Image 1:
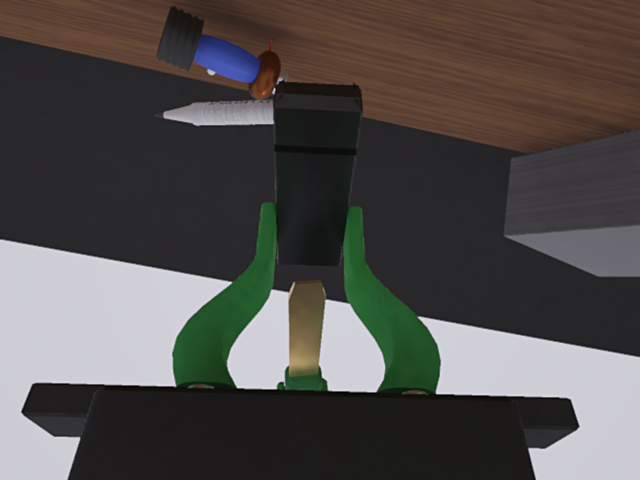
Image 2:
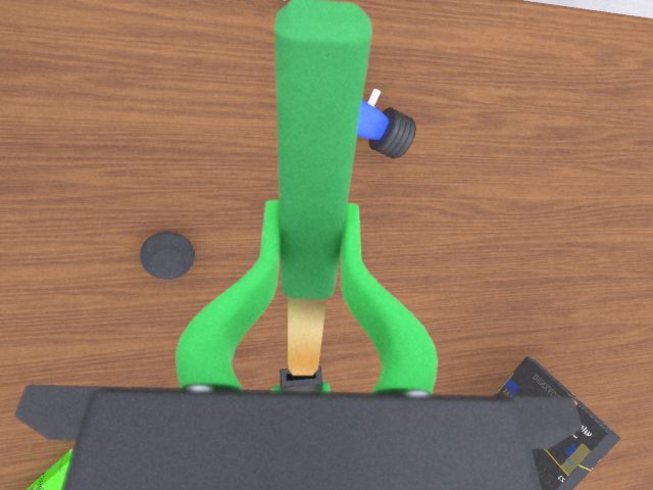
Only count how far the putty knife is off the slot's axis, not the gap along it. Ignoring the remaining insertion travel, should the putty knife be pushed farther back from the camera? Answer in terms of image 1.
Yes.
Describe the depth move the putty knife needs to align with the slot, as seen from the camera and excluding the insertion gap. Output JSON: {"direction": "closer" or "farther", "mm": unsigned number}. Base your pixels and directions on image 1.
{"direction": "farther", "mm": 3}
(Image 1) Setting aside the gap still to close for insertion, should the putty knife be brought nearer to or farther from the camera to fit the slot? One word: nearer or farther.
farther
